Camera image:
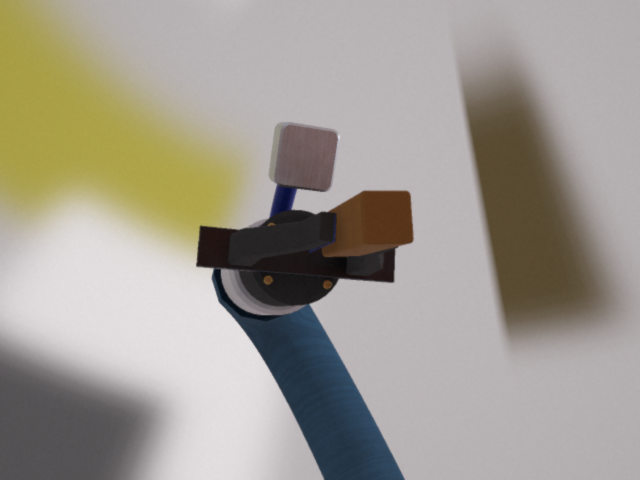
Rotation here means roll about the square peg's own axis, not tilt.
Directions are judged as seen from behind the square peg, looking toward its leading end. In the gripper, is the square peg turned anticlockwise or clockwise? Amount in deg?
7° clockwise

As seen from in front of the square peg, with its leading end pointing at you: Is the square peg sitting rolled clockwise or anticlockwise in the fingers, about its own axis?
Anticlockwise
